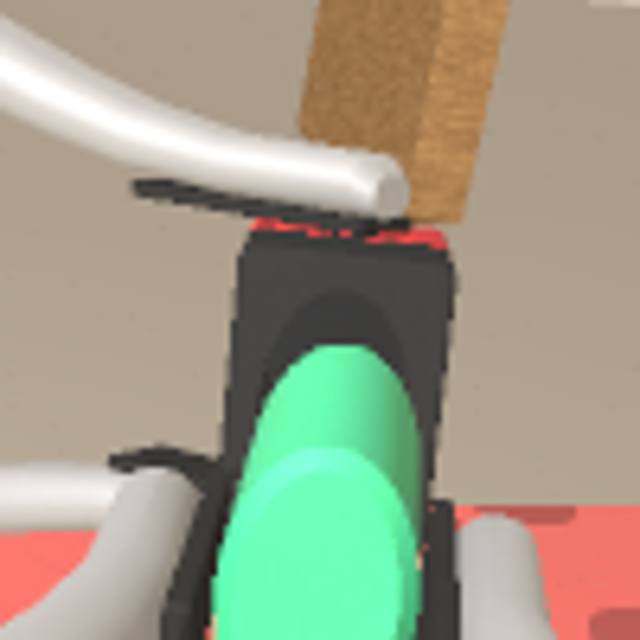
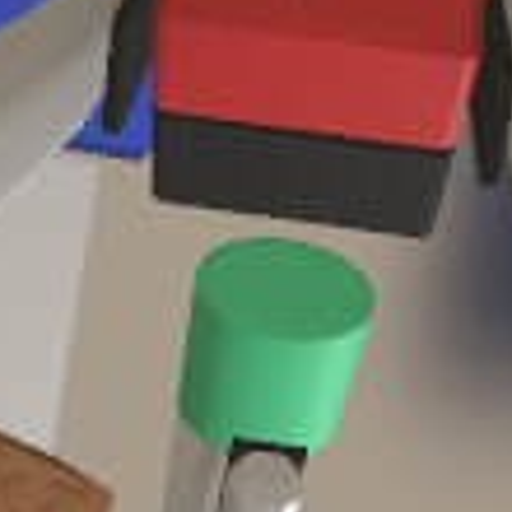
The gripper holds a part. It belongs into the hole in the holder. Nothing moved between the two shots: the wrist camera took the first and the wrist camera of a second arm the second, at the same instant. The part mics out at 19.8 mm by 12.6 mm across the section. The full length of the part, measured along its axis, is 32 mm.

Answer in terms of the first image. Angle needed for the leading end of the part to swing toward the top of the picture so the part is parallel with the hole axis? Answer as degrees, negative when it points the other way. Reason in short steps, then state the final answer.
Leading end at (334, 470)
30 mm back along its center line: (316, 597)
If it were straight, that would be at (327, 576)
The difference has a component of 20.5 px toward the bottom of the picture
At about 15.6 px/mm, that's 20.5 / 15.6 = 1.3 mm
Its back end leans asin(1.3 / 30) = 2° that way, so its leading end points toward the top of the picture
=> -2

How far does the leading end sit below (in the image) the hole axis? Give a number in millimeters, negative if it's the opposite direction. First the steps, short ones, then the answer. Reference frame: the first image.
Leading end at (334, 470), hole at (333, 404)
Gap along the axis ≈ 27.8 mm
Pushed straight in, it lands at (339, 399)
Its miss has a component of 5.1 px toward the top of the picture
Scale that way ≈ 11.35 px/mm
Offset = 5.1 / 11.35 = 0.4 mm
=> -0.4
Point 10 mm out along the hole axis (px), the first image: (331, 427)
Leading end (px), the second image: (286, 282)
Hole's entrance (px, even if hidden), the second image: (301, 138)
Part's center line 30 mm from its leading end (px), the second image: (257, 407)
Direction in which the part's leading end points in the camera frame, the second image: [0.09, -0.63, -0.78]
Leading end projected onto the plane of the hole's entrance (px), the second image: (307, 135)
